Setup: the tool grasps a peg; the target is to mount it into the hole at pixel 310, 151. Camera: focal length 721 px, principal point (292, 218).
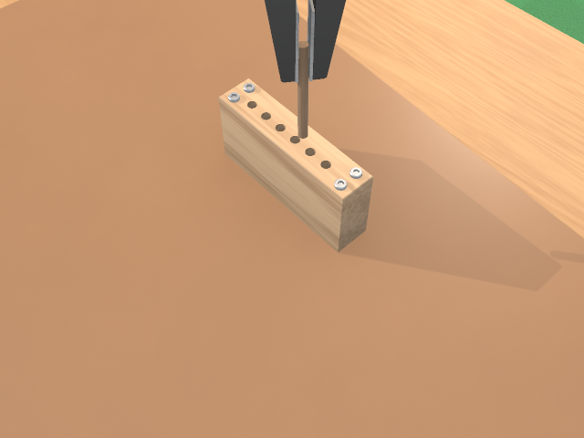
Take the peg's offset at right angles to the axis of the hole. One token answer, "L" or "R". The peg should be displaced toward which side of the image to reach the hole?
R
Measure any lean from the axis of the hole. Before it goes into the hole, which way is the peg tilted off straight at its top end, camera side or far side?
Far side
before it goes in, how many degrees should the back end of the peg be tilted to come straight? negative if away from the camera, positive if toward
+5°
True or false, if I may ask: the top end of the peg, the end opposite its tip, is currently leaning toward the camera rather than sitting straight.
False
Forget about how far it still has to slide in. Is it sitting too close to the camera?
Yes
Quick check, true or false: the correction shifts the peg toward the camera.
False
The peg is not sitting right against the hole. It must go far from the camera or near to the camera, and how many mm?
Far from the camera, by 1 mm.
